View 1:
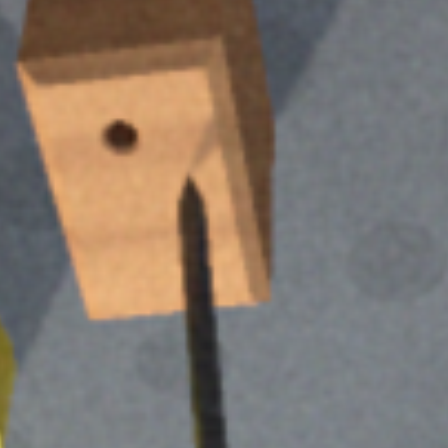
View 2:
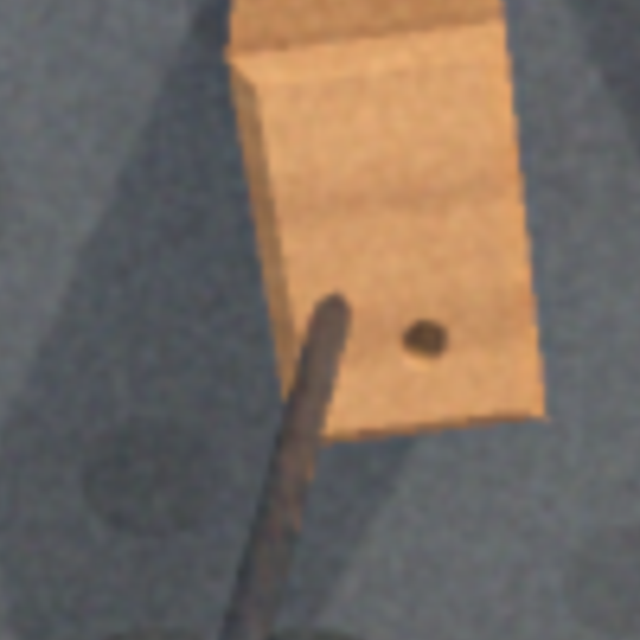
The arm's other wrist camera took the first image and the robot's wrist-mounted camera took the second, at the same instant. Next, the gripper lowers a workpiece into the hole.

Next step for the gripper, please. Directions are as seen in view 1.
Swing the workpiece's rear end 5.8 deg left and 3.8 deg towards the camera, pivoting on its leading end. Shift the workpiece 6.3 mm left and 3.2 mm towards the camera. Then guide it straight in.
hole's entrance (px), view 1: [121, 137]
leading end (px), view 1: [189, 176]
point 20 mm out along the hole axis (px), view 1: [104, 281]
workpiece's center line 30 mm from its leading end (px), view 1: [209, 422]
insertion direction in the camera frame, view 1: [0.00, -0.75, 0.66]
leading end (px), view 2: [338, 292]
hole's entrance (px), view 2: [423, 345]
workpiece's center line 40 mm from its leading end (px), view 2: [268, 554]
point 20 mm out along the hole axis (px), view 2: [431, 489]
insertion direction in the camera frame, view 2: [0.00, -0.54, 0.84]
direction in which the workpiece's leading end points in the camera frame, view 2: [0.09, -0.47, 0.88]
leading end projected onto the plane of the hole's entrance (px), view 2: [338, 291]
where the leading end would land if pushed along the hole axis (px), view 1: [189, 175]
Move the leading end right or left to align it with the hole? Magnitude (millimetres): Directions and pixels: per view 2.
right, 5.7 mm
